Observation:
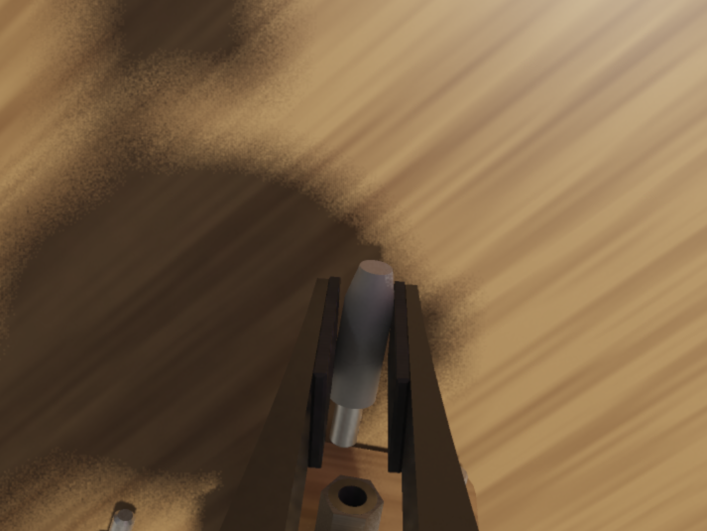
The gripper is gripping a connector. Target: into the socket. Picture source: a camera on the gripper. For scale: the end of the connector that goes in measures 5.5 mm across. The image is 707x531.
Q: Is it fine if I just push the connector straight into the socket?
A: No. Shift the connector 0.40 cm to the right. Then guide it straight in.
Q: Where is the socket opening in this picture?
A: [352, 496]
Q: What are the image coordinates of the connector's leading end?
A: [342, 441]
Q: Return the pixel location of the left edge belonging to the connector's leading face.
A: [333, 439]
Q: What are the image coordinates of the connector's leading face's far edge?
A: [343, 435]
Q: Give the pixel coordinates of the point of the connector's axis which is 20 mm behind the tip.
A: [359, 353]
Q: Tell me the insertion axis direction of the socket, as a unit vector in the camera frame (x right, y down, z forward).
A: [-0.17, 0.94, 0.29]
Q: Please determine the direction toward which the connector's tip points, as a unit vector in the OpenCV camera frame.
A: [-0.18, 0.94, 0.28]
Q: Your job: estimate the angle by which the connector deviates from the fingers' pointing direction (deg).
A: 90
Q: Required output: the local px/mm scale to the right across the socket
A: 4.9
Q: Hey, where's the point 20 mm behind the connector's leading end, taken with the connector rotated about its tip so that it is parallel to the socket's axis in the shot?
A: [357, 354]
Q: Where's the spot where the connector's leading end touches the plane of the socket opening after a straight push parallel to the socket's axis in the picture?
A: [333, 493]
